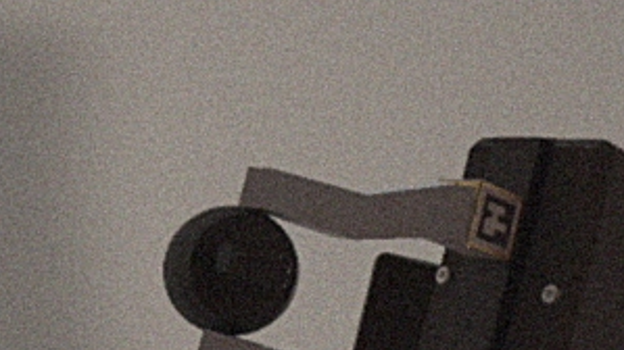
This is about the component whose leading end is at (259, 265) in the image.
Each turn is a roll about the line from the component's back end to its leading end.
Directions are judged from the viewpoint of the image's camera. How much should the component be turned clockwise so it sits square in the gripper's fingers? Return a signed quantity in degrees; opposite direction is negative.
0
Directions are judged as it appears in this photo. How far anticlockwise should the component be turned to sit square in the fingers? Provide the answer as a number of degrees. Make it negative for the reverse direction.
0
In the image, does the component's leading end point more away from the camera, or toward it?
Toward
